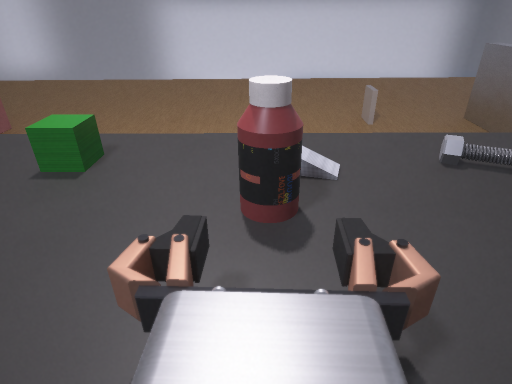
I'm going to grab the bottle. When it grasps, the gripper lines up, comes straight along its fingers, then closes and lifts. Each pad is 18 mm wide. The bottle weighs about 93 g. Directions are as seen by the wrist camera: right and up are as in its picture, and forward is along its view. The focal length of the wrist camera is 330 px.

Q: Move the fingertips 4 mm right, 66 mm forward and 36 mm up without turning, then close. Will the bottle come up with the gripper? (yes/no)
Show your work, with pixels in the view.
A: Open fingertips: (227, 167) and (316, 168)
Their height above the table: 42 mm
Way in: clear.
The fingers overlap it by 6 mm from their tips.
They meet a corner or a slope.
That's too steep for friction to hold.
Answer: no

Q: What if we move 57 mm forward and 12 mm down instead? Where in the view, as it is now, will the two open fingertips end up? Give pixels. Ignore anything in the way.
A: (221, 239) and (314, 241)

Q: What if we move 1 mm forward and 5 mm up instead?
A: (208, 220) and (333, 222)

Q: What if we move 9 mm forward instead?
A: (210, 229) and (329, 231)

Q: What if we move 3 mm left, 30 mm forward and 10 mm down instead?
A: (209, 243) and (316, 245)

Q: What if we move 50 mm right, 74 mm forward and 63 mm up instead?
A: (293, 130) and (380, 130)

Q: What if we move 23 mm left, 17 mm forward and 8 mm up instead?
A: (170, 212) and (283, 214)
